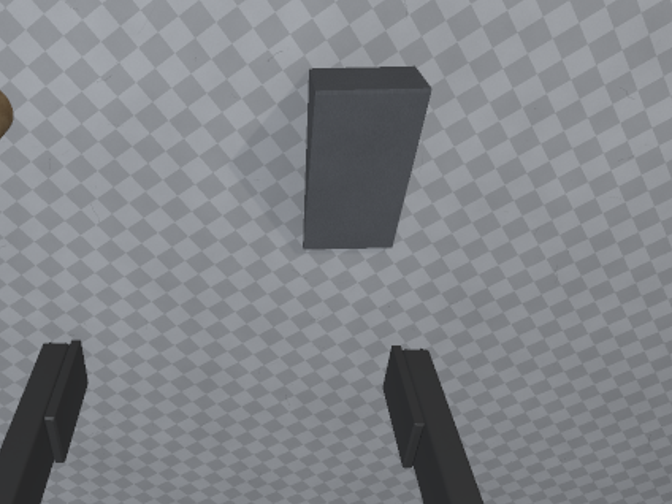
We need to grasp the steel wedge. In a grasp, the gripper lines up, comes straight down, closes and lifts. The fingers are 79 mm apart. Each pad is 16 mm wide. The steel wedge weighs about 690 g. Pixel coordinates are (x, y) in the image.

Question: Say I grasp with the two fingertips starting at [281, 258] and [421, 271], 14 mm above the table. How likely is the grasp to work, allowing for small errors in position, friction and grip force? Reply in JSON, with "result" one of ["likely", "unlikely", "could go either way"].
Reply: {"result": "unlikely"}
